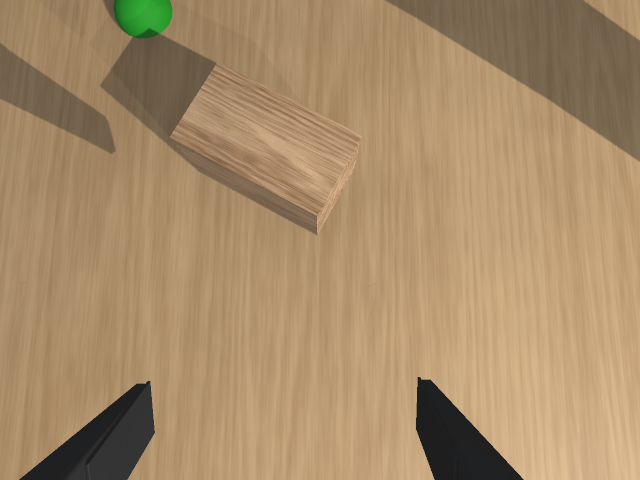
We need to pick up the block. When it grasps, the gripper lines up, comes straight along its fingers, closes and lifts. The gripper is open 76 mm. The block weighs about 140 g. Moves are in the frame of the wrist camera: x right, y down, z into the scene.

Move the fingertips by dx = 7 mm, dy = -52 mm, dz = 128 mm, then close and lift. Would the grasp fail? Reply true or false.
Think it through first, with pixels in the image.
Open fingertips: (249, 233) and (379, 231)
Their height above the table: 19 mm
Way in: clear.
The fingers overlap it by 17 mm from their tips.
They meet a corner or a slope.
That's too steep for friction to hold.
Answer: true

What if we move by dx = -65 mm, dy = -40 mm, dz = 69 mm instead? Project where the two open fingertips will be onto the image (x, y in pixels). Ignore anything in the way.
(67, 257) and (237, 255)

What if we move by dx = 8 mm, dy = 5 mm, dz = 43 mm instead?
(216, 376) and (413, 373)

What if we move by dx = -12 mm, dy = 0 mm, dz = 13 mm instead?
(131, 390) and (370, 387)

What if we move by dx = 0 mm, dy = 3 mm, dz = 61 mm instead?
(207, 358) and (385, 356)

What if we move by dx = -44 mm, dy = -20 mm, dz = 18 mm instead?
(39, 325) and (270, 322)

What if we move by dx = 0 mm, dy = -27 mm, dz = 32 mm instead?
(186, 298) and (396, 295)

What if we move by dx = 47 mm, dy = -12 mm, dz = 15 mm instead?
(316, 351) and (552, 348)
